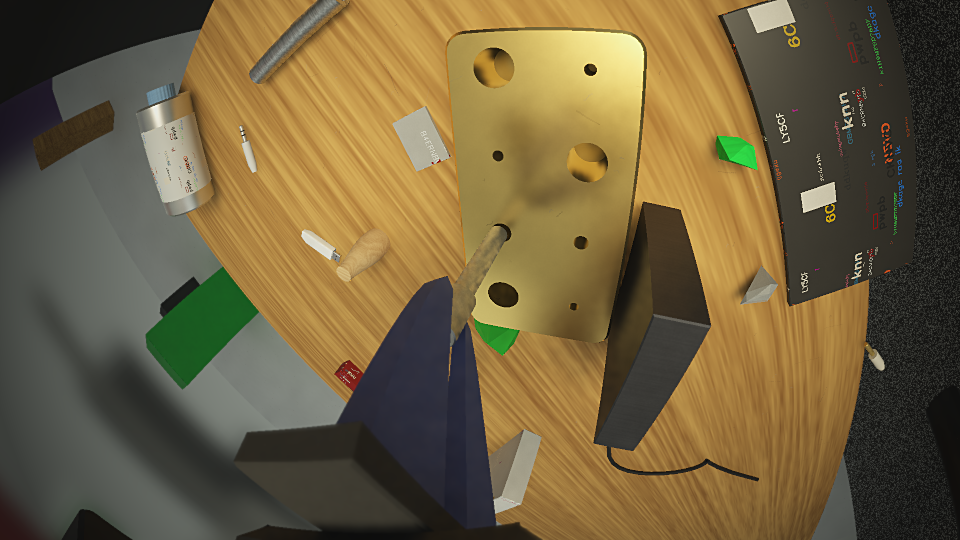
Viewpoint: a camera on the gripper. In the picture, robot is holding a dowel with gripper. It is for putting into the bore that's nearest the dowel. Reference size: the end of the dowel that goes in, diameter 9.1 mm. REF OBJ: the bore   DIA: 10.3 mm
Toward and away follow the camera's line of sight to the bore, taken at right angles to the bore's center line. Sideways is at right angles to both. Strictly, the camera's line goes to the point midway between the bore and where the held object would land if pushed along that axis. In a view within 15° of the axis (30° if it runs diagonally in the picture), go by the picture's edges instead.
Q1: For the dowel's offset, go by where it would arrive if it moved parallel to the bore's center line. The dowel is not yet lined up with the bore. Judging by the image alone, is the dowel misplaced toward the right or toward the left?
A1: Toward the left
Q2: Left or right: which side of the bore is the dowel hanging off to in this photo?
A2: left
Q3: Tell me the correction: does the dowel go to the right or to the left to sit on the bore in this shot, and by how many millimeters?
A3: To the right, 0.9 millimeters
